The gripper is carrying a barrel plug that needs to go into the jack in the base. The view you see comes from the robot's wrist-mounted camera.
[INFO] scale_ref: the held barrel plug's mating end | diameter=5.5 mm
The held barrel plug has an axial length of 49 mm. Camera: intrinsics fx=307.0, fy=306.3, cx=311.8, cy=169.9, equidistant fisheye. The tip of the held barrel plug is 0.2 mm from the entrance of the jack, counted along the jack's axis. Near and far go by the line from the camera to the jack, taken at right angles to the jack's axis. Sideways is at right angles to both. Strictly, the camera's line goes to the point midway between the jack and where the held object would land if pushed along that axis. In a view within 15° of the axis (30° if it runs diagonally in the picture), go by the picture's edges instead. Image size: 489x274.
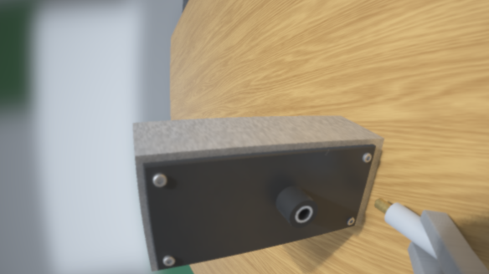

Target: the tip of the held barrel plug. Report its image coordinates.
(377, 202)
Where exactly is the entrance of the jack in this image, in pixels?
(304, 214)
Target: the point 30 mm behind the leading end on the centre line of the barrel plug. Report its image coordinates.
(423, 233)
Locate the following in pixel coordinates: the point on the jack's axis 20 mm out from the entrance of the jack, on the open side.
(332, 243)
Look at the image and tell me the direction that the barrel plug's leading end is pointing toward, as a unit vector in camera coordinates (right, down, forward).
[-0.54, -0.40, 0.74]
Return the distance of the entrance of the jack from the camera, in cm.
12.5 cm
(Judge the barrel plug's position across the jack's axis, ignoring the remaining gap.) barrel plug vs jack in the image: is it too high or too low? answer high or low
high
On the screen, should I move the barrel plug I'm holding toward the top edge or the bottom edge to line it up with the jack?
bottom
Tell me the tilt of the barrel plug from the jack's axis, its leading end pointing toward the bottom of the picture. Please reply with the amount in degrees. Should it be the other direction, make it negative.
2
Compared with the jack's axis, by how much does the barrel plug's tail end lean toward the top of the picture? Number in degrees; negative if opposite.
2
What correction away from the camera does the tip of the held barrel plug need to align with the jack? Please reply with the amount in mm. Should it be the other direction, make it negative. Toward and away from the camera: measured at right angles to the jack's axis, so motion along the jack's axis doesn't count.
-34.0
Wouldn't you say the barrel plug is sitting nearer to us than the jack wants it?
No
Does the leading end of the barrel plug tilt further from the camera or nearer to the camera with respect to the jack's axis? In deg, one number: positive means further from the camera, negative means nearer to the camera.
1
